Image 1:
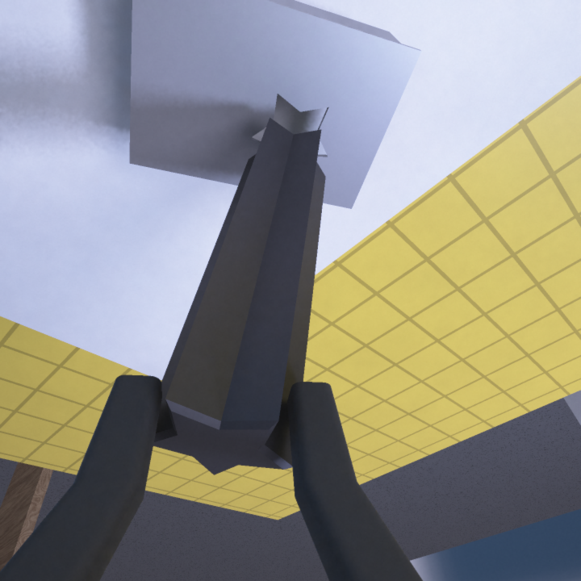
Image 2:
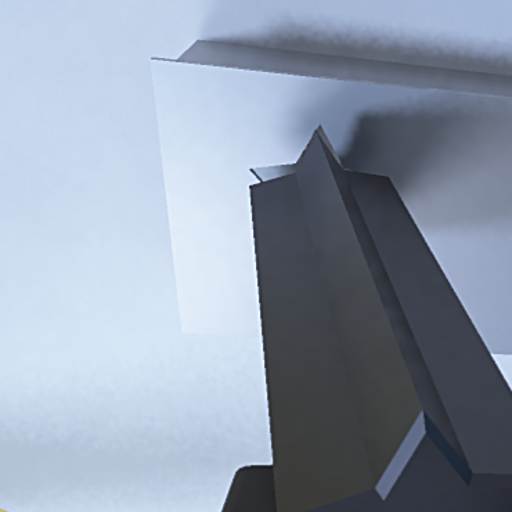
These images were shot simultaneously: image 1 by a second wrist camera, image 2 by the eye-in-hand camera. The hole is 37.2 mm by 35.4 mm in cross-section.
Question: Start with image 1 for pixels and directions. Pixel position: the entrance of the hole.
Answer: (293, 135)
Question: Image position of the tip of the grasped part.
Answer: (289, 155)
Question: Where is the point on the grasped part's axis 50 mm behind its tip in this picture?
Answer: (272, 223)
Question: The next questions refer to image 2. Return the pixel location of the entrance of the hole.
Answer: (319, 197)
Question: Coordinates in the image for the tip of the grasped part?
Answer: (321, 201)
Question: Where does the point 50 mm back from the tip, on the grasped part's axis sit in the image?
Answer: (346, 279)
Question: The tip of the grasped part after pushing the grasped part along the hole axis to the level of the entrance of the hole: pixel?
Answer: (325, 184)
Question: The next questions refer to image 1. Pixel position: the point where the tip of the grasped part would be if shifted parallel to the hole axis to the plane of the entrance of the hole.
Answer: (287, 142)
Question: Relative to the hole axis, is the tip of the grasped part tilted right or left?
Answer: right
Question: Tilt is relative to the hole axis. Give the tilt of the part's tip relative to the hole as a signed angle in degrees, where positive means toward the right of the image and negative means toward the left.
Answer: +11°
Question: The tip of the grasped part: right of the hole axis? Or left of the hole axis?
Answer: left
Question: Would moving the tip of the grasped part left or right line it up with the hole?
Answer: right
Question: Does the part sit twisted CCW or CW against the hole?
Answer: It sits twisted 6° CCW.
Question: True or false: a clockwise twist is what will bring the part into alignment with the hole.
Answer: True
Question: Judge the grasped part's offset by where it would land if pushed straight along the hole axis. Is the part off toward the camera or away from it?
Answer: away
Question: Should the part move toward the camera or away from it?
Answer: toward
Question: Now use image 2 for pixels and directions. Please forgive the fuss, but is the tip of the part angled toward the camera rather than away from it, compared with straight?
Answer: No
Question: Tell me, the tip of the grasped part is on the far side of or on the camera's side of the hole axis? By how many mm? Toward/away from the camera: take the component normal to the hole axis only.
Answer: camera's side, 4.0 mm
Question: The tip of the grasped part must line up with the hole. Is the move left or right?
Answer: left
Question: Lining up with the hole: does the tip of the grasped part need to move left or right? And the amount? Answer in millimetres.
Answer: left, 0.8 mm
